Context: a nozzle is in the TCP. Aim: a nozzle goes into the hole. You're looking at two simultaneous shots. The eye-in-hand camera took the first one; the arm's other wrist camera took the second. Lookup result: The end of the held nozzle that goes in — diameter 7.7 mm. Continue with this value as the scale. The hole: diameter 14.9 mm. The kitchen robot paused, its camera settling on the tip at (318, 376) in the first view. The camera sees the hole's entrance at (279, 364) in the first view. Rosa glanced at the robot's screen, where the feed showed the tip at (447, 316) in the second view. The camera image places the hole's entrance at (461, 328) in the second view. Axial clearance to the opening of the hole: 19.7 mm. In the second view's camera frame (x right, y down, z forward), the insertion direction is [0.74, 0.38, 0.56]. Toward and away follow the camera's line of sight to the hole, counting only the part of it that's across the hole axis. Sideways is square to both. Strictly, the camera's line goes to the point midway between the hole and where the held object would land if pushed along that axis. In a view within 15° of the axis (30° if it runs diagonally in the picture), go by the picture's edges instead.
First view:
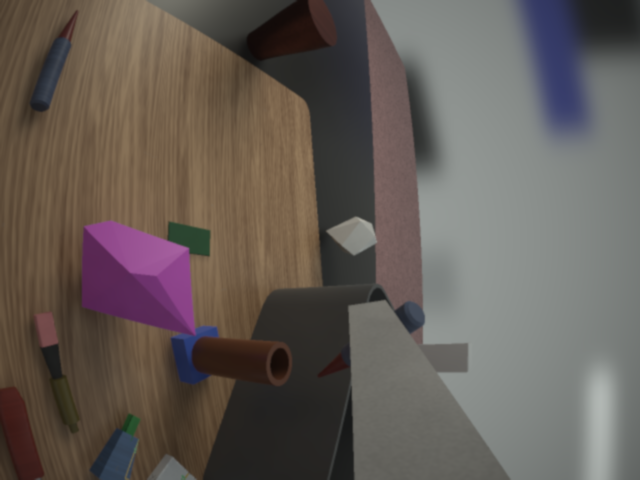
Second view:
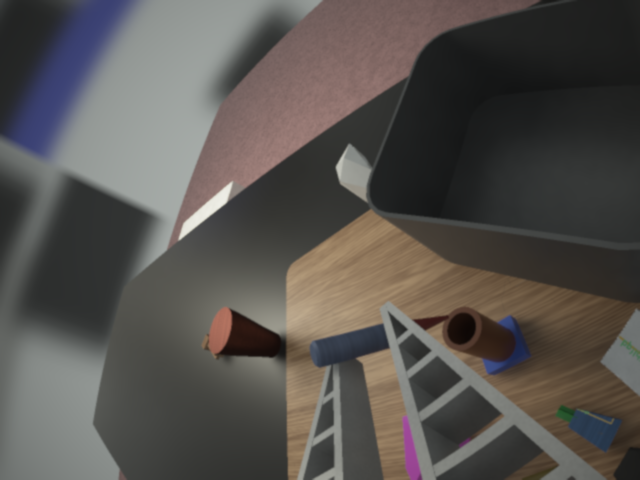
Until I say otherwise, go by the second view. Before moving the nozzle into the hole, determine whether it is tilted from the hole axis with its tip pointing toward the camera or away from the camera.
toward
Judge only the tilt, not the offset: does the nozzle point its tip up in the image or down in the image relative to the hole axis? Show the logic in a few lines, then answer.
Tip at (447, 316)
50 mm back along its center line: (331, 350)
If it were straight, that would be at (365, 278)
The difference has a component of 83.8 px down in the image
At about 3.11 px/mm, that's 83.8 / 3.11 = 26.9 mm
Its rear end leans asin(26.9 / 50) = 33° that way, so its tip points up in the image
Answer: up
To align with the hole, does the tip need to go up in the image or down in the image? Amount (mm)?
down, 2.2 mm
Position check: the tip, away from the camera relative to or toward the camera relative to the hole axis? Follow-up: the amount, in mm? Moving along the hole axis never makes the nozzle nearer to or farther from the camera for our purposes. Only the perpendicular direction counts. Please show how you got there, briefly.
The second view: tip at (447, 316), hole at (461, 328)
The first view: tip at (318, 376), hole at (279, 364)
Let g be the gap along the axis, d the offset away from the second view's camera, and s the offset downward in the second view
s ≈ -2.2 mm
In the second view it looks 7.0 mm out along the axis: 0.5 g + 0.87 d + 0.01 s = 7.0
In the first view it looks 16.7 mm out along the axis: 0.83 g + 0.23 d - 0.51 s = 16.7
Solving: g = 19.7 mm, d = -3.2 mm
Answer: toward, 3.2 mm
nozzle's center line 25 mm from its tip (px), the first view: (356, 352)
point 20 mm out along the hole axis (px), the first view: (319, 367)
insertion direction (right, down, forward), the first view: [-0.88, 0.10, 0.46]
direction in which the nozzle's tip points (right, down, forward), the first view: [-0.56, 0.60, 0.57]
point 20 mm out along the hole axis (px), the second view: (439, 318)
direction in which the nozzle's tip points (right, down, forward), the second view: [0.94, -0.14, 0.32]
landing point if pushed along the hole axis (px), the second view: (468, 326)
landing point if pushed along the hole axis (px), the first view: (280, 372)
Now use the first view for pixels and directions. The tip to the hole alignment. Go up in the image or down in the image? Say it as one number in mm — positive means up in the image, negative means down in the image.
3.8
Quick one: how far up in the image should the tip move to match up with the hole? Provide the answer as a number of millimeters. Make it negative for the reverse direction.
3.8
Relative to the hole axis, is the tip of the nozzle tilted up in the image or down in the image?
down
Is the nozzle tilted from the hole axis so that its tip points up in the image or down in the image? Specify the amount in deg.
down, 23°
